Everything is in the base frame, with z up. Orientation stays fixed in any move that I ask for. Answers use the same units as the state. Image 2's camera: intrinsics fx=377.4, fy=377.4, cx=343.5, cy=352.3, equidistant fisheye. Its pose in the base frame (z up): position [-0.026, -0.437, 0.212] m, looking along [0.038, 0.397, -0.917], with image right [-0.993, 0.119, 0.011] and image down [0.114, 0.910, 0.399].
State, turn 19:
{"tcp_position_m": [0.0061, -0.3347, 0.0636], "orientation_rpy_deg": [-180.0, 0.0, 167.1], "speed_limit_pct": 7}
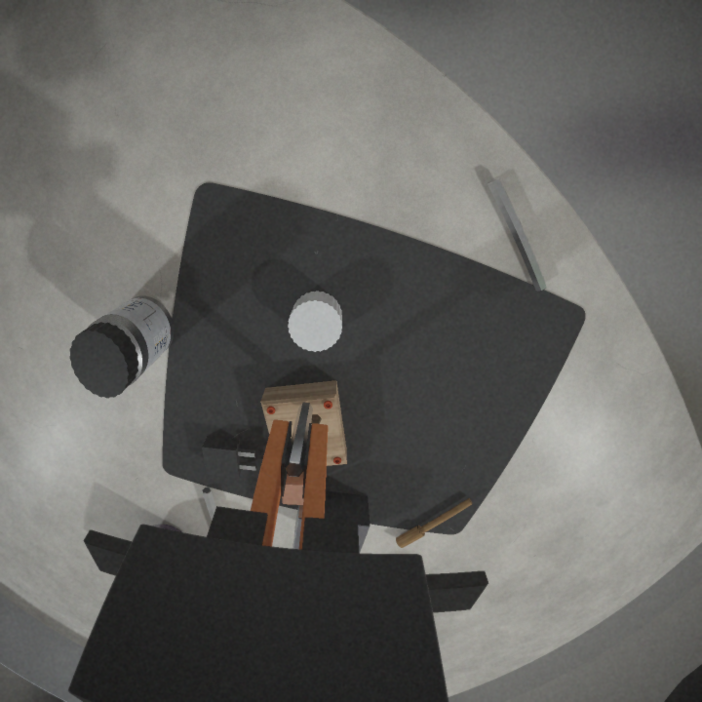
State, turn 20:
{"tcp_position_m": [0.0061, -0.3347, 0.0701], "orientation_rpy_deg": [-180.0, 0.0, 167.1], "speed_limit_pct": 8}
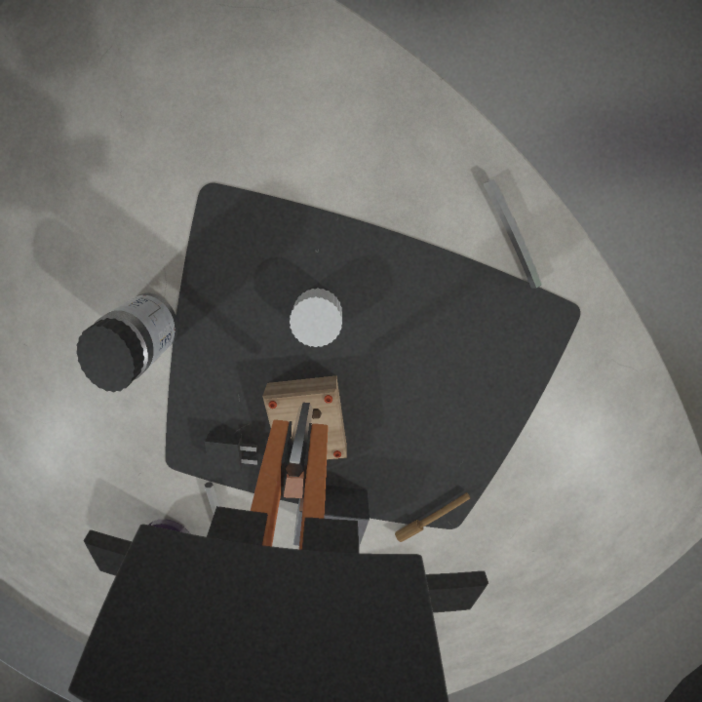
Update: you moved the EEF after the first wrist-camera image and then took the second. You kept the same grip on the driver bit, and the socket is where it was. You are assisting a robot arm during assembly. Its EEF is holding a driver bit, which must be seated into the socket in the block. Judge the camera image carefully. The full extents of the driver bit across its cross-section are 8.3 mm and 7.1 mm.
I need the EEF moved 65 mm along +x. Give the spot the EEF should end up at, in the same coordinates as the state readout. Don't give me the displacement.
[0.0711, -0.3347, 0.0701]
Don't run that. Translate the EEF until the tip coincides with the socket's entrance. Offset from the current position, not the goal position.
[-0.0033, 0.0104, -0.0094]
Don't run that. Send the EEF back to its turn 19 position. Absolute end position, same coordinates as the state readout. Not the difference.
[0.0061, -0.3347, 0.0636]
